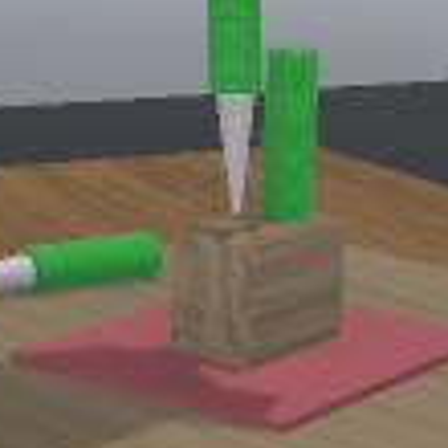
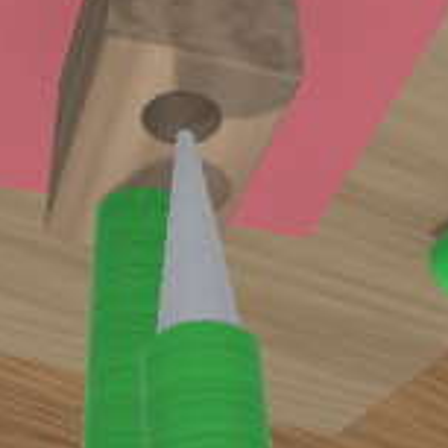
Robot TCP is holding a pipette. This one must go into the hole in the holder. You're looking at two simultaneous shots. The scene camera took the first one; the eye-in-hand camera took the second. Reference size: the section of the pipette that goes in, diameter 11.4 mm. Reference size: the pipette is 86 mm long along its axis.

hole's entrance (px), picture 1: [240, 229]
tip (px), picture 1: [236, 212]
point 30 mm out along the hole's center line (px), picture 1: [244, 128]
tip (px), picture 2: [185, 135]
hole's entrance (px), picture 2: [181, 118]
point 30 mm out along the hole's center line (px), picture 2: [180, 285]
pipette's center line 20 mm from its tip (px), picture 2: [193, 248]
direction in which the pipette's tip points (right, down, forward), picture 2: [-0.06, -0.87, 0.48]
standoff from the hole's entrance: 5.6 mm
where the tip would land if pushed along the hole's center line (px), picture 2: [185, 106]
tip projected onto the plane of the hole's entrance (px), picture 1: [236, 231]
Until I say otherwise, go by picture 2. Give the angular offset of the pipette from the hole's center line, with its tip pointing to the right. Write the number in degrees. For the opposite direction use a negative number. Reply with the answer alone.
-3.3
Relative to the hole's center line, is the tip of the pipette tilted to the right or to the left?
left
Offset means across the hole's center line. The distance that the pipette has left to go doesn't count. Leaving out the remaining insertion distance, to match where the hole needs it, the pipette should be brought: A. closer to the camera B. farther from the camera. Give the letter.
B
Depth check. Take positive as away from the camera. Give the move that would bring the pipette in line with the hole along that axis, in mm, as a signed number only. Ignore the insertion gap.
+2.6
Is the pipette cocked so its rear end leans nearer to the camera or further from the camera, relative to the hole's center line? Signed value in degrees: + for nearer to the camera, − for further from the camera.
-0.8
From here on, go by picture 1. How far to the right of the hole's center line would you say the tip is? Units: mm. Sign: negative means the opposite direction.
-1.4
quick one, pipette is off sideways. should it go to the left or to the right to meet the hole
to the right
